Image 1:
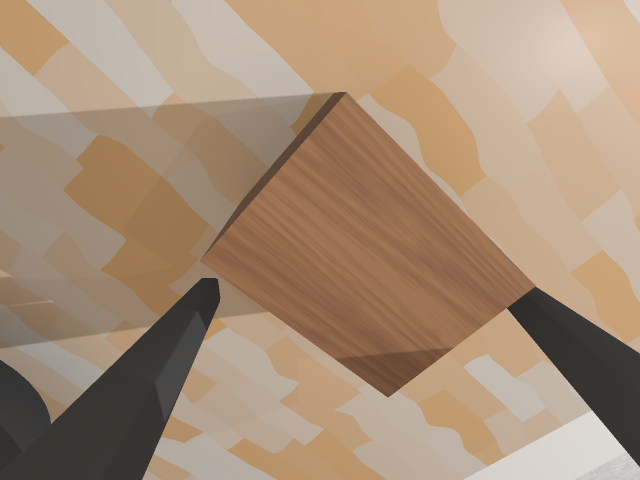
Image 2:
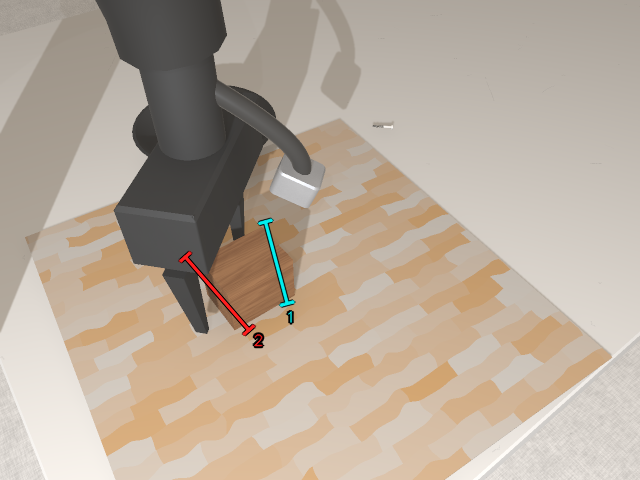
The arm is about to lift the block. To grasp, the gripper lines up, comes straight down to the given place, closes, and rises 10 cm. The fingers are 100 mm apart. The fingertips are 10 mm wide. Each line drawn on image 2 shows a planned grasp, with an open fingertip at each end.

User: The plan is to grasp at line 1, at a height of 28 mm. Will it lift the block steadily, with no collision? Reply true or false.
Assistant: false
